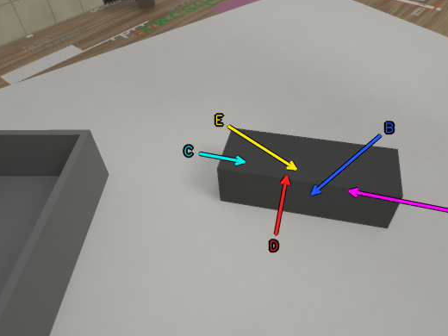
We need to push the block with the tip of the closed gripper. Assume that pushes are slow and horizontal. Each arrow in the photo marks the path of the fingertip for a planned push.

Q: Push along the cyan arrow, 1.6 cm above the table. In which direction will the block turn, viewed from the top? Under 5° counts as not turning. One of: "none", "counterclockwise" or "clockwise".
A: none
